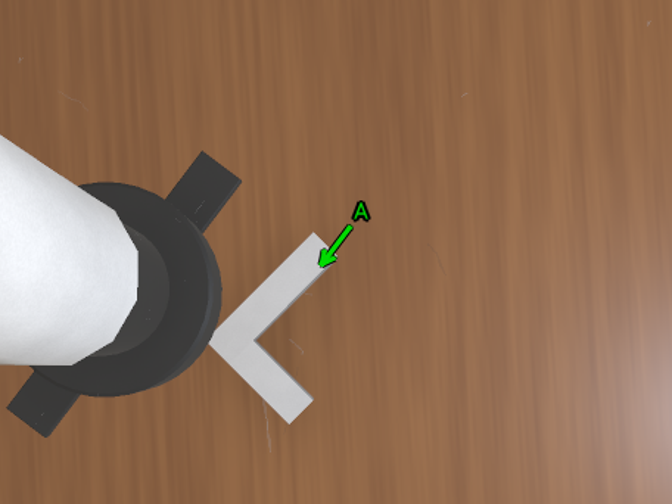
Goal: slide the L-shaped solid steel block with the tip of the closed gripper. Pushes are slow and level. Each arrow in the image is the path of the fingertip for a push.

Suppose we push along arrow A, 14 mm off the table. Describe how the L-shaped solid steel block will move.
It slides along with almost no turn.
